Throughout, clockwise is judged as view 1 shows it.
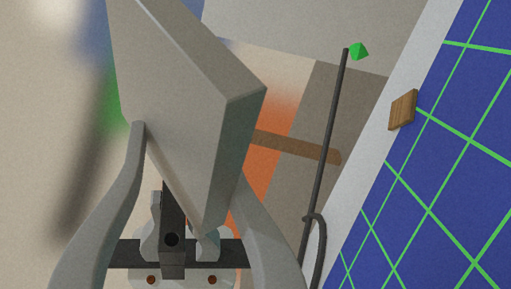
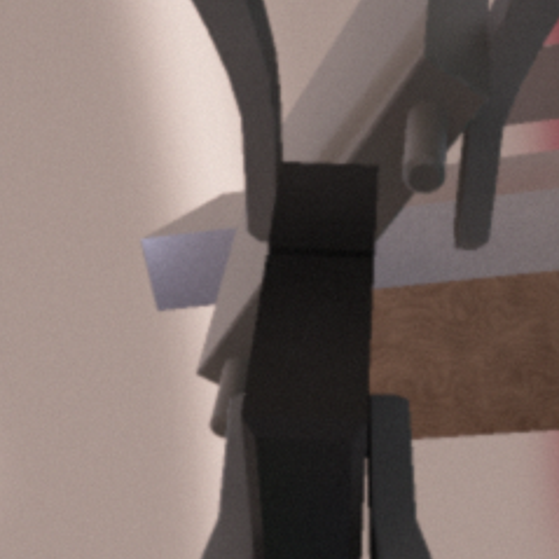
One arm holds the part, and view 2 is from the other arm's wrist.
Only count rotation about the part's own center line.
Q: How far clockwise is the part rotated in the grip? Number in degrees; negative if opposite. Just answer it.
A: -31
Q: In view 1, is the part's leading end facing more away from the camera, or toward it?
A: away
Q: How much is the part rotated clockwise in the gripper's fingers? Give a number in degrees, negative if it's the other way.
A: -31
